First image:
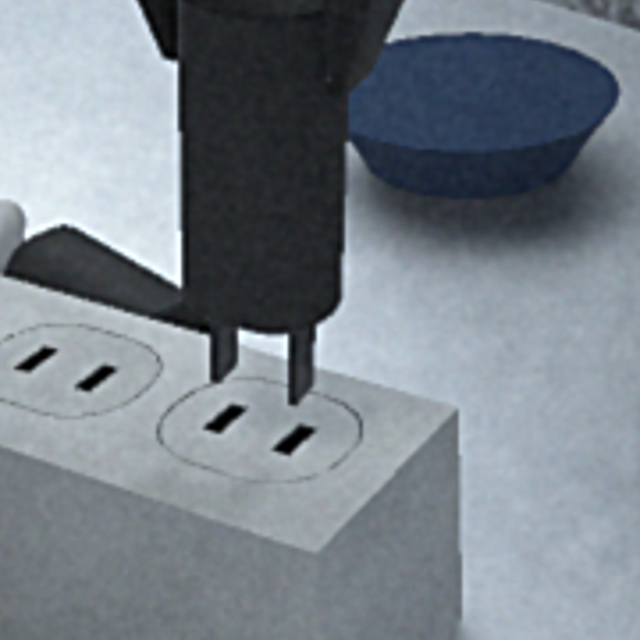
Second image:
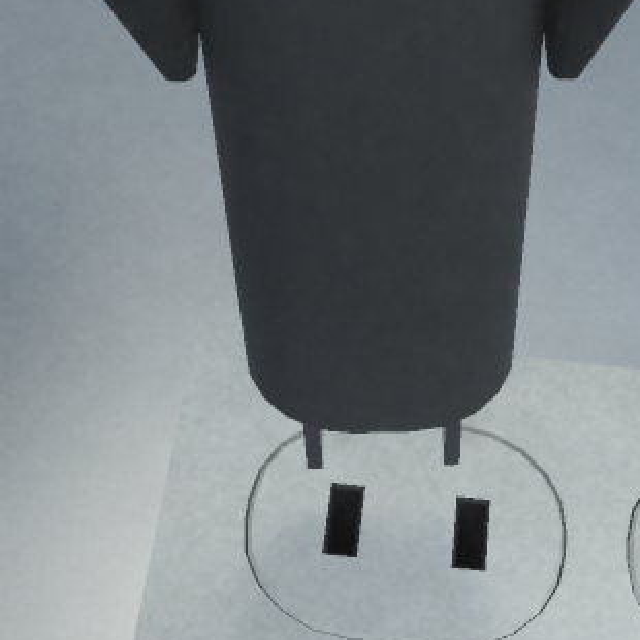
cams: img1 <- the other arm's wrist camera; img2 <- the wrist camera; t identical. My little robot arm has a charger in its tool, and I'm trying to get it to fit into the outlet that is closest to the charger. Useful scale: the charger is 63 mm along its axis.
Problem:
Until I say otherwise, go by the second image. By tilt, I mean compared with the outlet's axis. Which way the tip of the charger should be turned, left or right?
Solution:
It should be turned to the left.
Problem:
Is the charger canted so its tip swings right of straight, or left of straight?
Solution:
Right
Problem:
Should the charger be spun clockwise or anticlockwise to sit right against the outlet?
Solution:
clockwise
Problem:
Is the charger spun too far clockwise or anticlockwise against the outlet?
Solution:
anticlockwise
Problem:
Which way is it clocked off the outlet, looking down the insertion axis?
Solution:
Counterclockwise
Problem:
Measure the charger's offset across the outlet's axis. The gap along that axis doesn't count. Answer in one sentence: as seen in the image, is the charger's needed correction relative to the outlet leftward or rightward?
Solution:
Its needed correction is rightward.
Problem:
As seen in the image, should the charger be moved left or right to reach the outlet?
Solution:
Right
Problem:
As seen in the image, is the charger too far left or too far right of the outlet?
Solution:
Too far left
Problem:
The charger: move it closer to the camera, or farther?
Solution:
Closer
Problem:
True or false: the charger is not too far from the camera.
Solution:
False
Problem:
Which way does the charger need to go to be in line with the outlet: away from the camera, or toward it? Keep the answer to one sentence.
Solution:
It needs to go toward the camera.
